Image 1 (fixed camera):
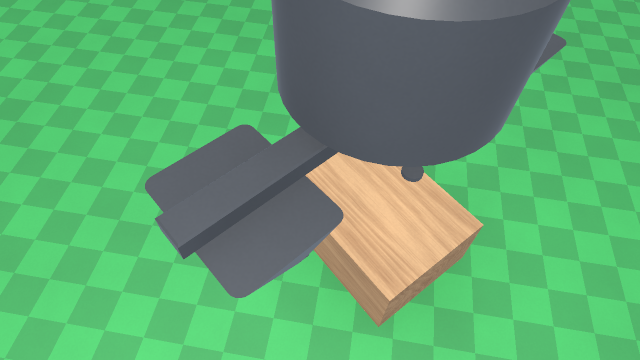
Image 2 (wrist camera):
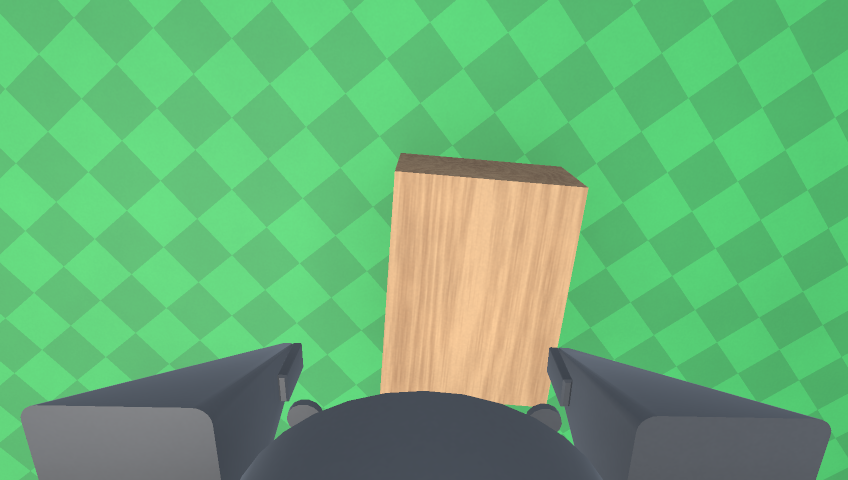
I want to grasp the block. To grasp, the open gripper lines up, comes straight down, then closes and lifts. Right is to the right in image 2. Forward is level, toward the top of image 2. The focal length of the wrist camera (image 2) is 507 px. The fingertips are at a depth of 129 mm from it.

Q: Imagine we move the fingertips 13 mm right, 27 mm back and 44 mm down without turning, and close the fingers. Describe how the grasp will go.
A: It's held firmly, and lifts cleanly.

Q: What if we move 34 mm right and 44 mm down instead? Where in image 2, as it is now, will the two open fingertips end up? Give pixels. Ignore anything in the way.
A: [436, 284] and [622, 287]

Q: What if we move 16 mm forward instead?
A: [297, 297] and [552, 301]

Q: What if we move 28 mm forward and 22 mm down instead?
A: [314, 221] and [538, 225]
